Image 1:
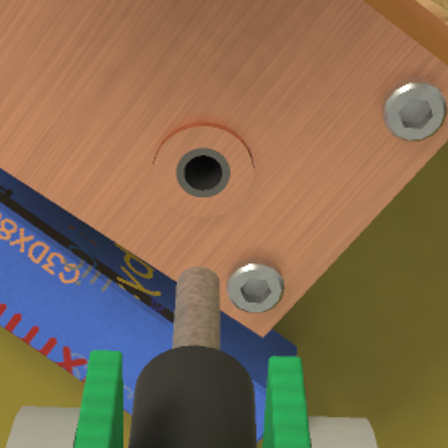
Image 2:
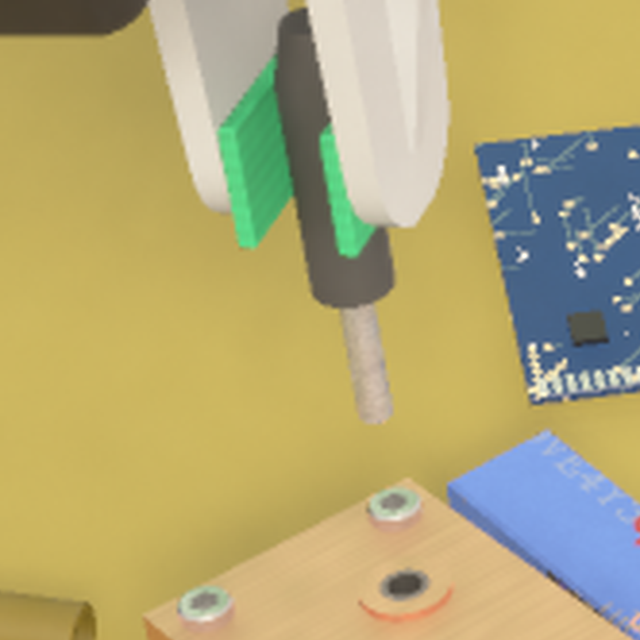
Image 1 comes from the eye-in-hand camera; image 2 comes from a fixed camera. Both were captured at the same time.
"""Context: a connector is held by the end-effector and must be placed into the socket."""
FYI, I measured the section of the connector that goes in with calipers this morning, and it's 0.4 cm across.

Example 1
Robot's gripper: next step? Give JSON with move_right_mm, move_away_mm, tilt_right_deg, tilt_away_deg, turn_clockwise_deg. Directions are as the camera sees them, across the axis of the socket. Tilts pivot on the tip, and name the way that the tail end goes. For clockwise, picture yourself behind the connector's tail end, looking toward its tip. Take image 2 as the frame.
{"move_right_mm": -0.1, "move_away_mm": 0.0, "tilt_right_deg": 0, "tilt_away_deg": 0, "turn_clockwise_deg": 0}
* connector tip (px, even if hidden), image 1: [198, 282]
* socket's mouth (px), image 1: [203, 173]
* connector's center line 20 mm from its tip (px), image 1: [194, 410]
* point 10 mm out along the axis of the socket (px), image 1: [201, 213]
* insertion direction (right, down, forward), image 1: [0.05, -0.53, 0.85]
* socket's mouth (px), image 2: [404, 585]
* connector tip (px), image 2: [376, 417]
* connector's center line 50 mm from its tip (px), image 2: [309, 33]
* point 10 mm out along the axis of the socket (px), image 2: [392, 516]
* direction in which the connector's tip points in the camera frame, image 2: [0.08, 0.83, 0.55]
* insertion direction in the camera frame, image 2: [0.08, 0.83, 0.54]
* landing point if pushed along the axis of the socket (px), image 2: [405, 585]
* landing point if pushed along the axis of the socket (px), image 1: [202, 173]
